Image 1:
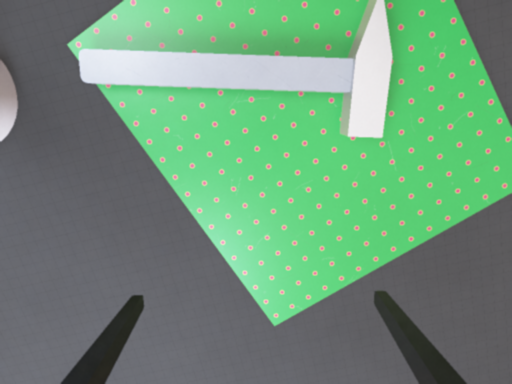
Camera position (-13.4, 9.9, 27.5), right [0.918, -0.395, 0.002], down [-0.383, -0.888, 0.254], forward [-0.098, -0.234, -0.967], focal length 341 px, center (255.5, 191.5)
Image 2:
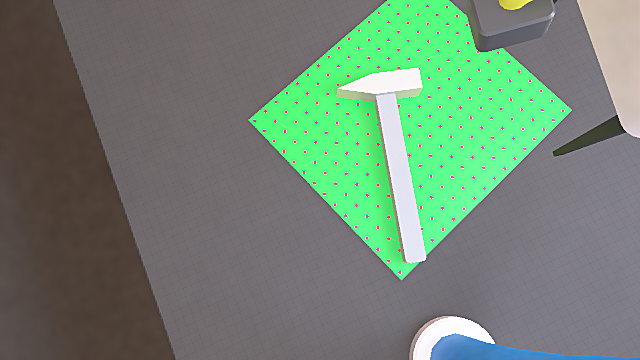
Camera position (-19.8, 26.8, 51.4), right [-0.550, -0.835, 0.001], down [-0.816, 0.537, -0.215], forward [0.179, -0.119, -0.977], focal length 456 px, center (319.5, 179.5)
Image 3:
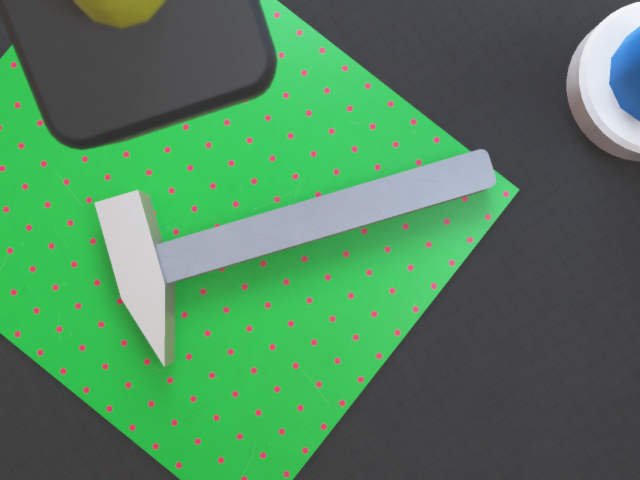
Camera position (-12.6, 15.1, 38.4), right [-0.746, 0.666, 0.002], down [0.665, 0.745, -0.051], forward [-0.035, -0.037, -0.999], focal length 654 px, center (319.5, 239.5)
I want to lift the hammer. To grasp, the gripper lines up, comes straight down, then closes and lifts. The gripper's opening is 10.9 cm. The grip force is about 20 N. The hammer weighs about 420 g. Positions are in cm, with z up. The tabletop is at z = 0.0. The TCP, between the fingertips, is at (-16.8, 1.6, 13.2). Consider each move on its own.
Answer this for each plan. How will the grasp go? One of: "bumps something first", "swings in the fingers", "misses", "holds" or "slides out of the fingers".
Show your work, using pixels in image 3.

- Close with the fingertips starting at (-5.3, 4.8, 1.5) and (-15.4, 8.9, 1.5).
Open fingertips: (100, 222) and (282, 158)
Their height above the table: 1.5 cm
Way in: clear.
The fingers overlap it by 1.0 cm from their tips.
They meet a corner or a slope.
That's too steep for friction to hold.
Answer: slides out of the fingers

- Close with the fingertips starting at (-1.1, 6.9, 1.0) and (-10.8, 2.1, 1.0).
Open fingertips: (72, 300) and (146, 124)
Their height above the table: 1.0 cm
Way in: clear.
The fingers overlap it by 1.5 cm from their tips.
They meet a corner or a slope.
That's too steep for friction to hold.
Answer: slides out of the fingers

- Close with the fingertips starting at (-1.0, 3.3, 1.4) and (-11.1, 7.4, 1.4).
Open fingertips: (27, 253) and (210, 189)
Their height above the table: 1.4 cm
Way in: clear.
The fingers overlap it by 1.1 cm from their tips.
Width at the pads: 2.5 cm
Once gripped, the pads press on it head-on.
Weight: about 420 g
Center of mass: (163, 258), 3.1 cm horizontally from the middle of where it's gripped
The pads can hold that.
Answer: holds

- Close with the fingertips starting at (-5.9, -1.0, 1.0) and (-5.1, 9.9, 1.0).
Open fingertips: (47, 141) and (160, 291)
Their height above the table: 1.0 cm
Way in: a finger hits the hammer at (149, 295).
Answer: bumps something first

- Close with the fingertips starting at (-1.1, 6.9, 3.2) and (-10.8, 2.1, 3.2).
Open fingertips: (57, 302) and (135, 115)
Their height above the table: 3.2 cm
Way in: clear.
Between the pads: nothing. They close 0.7 cm short of it.
Answer: misses

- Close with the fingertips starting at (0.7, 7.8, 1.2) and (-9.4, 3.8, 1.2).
Open fingertips: (57, 332) and (146, 161)
Their height above the table: 1.2 cm
Way in: clear.
The fingers overlap it by 1.3 cm from their tips.
They meet a corner or a slope.
That's too steep for friction to hold.
Answer: slides out of the fingers

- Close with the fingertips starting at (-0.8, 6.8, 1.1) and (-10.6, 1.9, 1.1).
Open fingertips: (67, 302) and (141, 125)
Their height above the table: 1.1 cm
Way in: clear.
The fingers overlap it by 1.4 cm from their tips.
They meet a corner or a slope.
That's too steep for friction to hold.
Answer: slides out of the fingers
